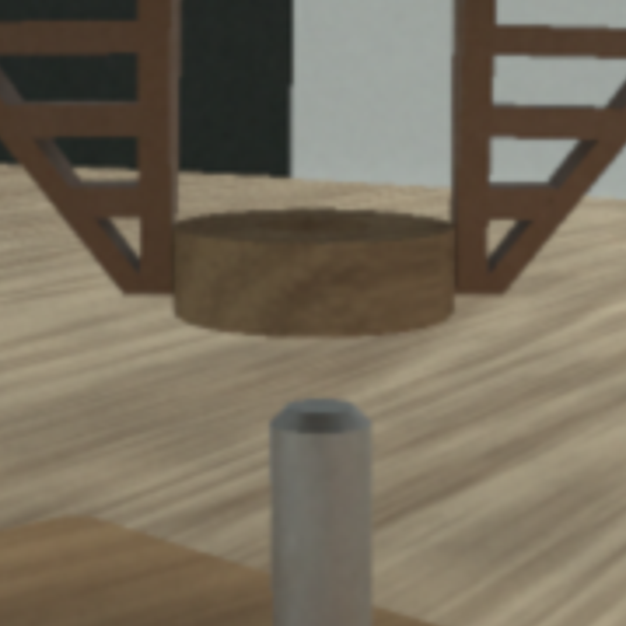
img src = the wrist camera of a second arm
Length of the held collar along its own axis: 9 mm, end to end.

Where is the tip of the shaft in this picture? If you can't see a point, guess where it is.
[320, 405]

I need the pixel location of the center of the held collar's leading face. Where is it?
[313, 312]

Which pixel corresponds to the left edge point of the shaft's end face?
[286, 405]

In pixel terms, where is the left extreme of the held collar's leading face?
[174, 312]

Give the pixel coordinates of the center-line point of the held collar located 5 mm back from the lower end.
[313, 262]

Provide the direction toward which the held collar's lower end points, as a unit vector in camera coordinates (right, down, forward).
[-0.03, 0.97, 0.22]

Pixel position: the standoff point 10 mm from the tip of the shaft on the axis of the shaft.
[320, 307]

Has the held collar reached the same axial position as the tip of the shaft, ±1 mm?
no

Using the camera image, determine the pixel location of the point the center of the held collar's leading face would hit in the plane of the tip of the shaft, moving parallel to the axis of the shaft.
[313, 409]

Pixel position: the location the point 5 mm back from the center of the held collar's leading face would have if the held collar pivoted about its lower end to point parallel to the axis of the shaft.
[313, 262]
